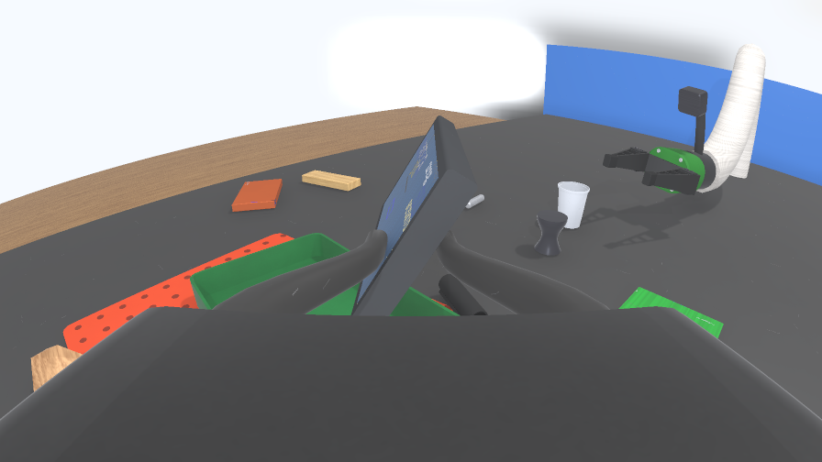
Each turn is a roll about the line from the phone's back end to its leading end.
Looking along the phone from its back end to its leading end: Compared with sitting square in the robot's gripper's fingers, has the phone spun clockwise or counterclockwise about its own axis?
Clockwise
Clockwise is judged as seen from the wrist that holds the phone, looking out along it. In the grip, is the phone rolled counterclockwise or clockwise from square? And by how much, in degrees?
Clockwise, 30.6 degrees
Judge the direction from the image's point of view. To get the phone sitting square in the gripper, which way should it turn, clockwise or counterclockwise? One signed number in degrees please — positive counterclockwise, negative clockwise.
30.6
